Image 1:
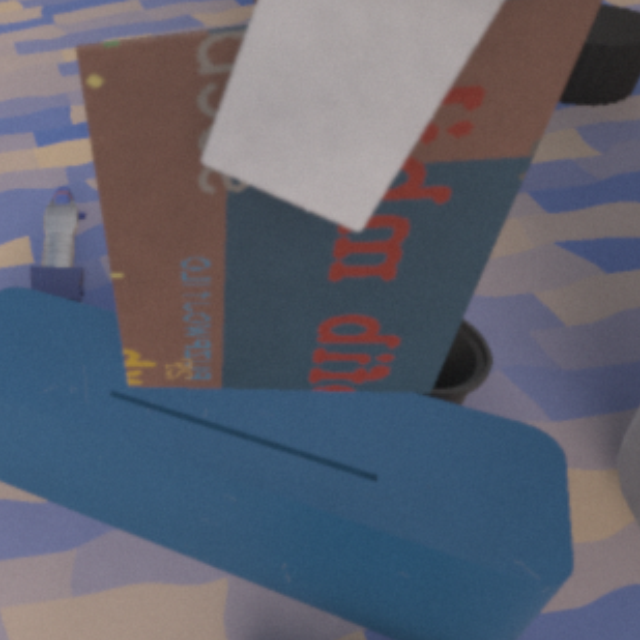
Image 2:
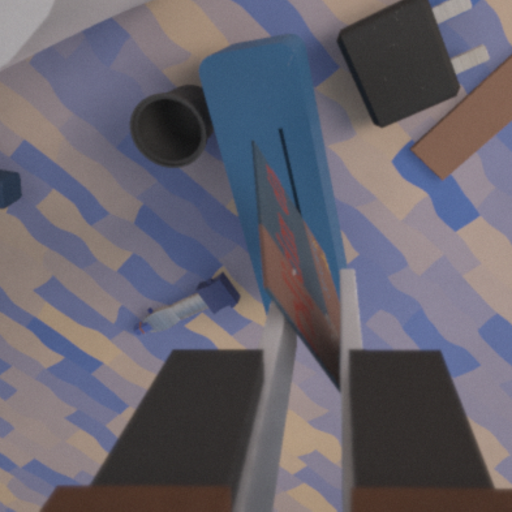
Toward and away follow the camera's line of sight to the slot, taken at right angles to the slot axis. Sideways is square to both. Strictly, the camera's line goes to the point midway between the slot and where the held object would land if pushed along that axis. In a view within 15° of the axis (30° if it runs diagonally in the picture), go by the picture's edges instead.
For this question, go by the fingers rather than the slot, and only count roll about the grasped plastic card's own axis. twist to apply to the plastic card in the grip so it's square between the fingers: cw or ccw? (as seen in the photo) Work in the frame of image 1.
cw
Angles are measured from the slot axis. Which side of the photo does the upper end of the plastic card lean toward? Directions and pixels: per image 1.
The left.
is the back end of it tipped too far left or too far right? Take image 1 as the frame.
left
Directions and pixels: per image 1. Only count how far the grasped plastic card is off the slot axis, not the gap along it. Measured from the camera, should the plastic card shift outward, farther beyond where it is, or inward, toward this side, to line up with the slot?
Outward
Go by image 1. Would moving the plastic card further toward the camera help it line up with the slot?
No
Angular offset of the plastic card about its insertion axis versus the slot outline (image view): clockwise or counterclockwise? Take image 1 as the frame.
counterclockwise
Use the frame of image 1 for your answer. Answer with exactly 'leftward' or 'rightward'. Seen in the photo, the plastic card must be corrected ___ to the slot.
leftward
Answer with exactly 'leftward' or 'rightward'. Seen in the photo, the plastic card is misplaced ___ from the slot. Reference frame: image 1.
rightward
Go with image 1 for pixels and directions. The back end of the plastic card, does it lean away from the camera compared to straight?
No
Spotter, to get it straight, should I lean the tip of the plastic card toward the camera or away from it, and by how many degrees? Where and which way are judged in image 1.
Toward the camera, 12°
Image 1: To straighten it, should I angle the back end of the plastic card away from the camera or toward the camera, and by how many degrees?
Away from the camera, 12 degrees
